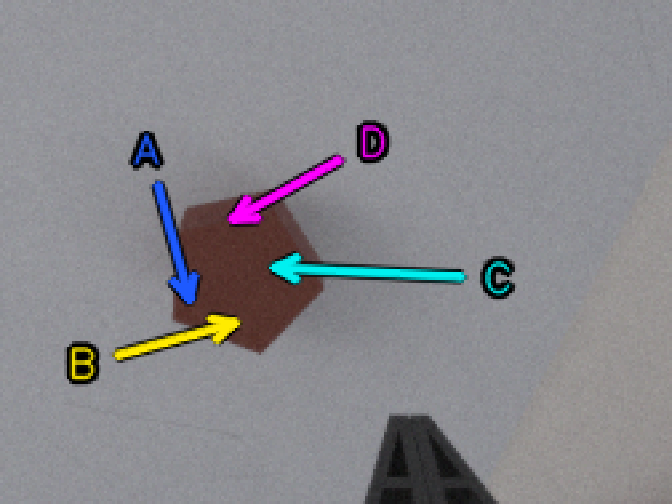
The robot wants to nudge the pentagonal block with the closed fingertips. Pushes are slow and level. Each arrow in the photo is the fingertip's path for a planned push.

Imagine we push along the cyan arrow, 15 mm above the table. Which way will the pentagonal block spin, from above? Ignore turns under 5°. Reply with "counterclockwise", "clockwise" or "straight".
straight
